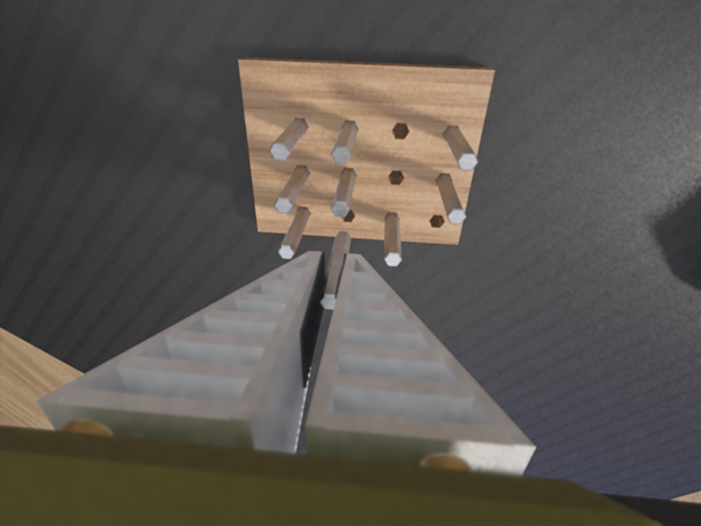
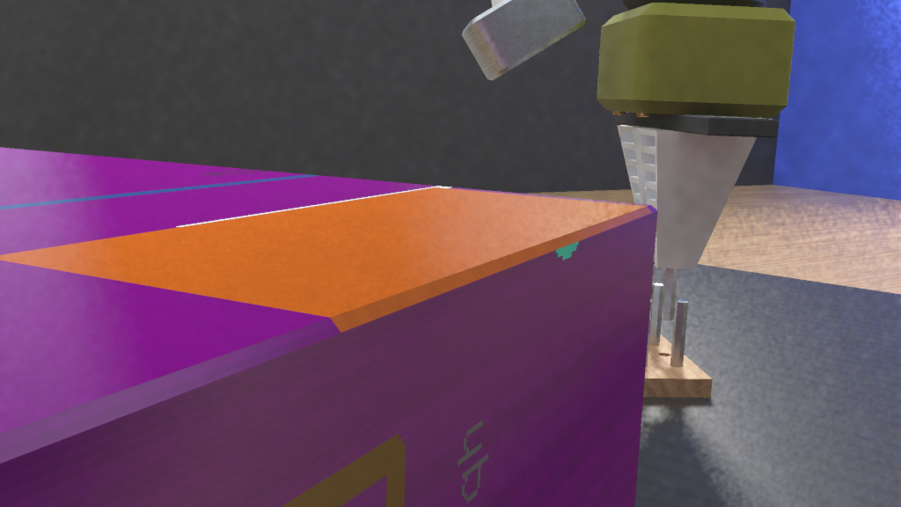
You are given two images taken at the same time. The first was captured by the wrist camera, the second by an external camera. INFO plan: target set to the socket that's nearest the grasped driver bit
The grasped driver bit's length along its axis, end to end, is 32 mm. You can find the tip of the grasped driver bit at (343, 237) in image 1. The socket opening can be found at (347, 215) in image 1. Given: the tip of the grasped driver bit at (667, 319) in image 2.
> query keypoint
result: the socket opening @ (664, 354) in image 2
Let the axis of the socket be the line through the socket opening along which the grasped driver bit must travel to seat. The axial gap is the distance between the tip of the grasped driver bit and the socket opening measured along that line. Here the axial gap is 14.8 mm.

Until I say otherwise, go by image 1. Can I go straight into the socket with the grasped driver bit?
Yes. It's lined up and straight, so slide it straight in.
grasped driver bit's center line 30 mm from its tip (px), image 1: (330, 297)
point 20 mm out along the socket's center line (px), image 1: (341, 245)
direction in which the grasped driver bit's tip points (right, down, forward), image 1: [0.08, -0.54, 0.84]
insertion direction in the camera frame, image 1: [0.08, -0.54, 0.84]
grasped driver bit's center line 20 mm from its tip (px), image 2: (671, 271)
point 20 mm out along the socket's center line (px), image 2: (668, 307)
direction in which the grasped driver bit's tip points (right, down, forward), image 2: [-0.03, 0.98, 0.18]
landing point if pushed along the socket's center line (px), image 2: (664, 354)
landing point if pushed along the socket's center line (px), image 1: (347, 215)
